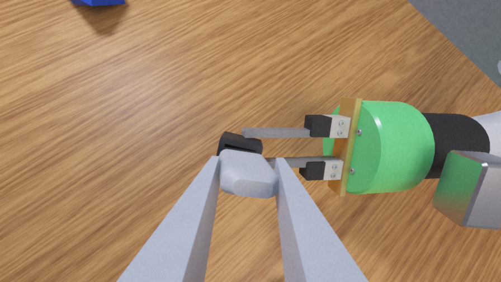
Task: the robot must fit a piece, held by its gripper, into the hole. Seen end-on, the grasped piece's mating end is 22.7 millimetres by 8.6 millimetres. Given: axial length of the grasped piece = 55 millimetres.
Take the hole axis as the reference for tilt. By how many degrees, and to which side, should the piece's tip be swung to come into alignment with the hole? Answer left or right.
9 degrees, right
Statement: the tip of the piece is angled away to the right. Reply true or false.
false
